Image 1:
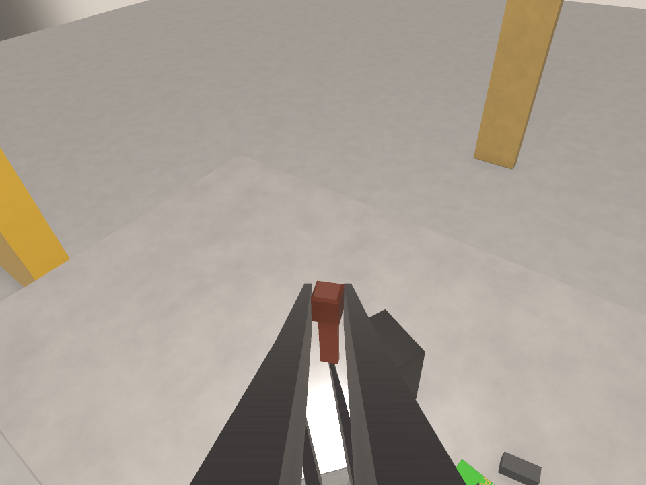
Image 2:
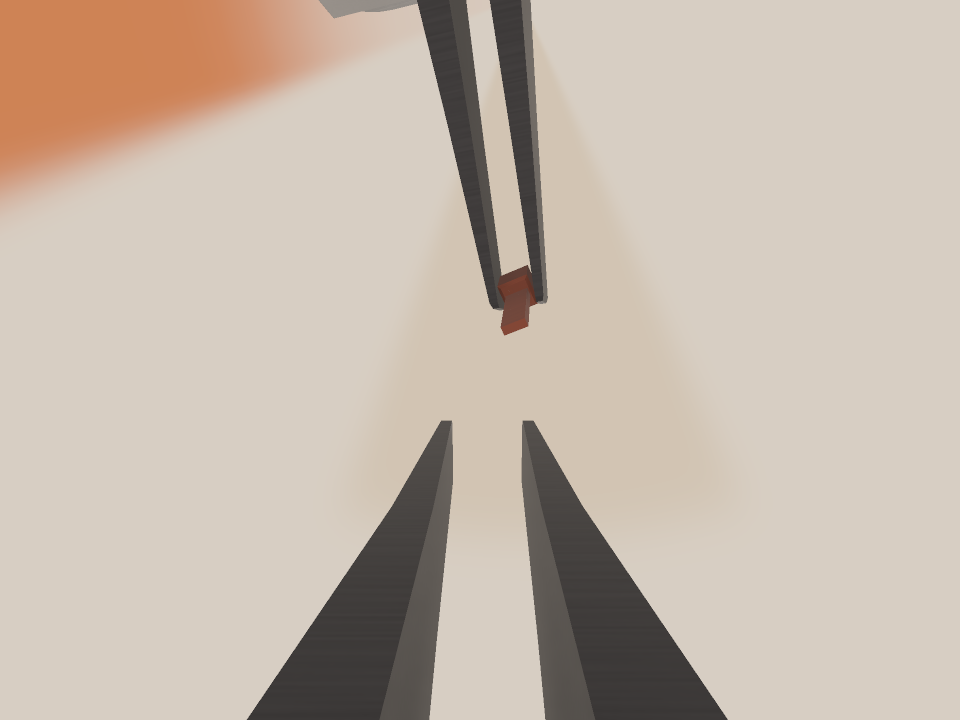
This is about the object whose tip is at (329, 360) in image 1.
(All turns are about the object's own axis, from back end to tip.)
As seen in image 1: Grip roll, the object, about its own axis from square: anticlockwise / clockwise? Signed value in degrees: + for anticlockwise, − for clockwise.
-13
